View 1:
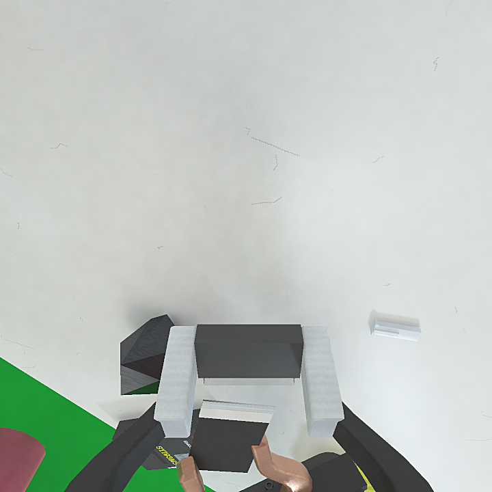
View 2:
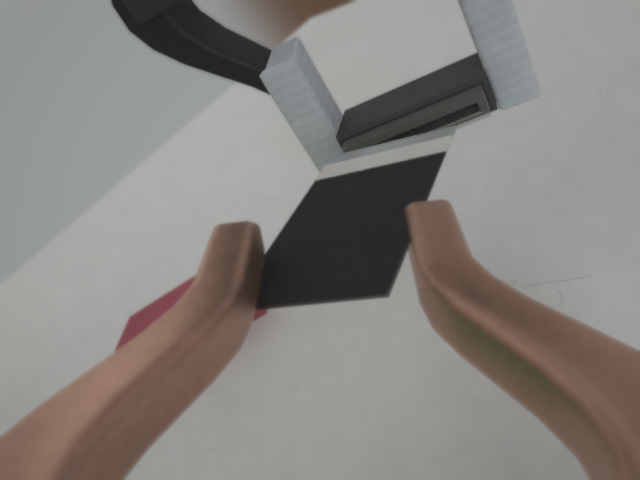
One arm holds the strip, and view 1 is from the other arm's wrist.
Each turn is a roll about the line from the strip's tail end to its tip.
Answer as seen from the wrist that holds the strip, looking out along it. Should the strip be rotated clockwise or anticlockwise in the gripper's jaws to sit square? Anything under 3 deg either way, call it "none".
clockwise
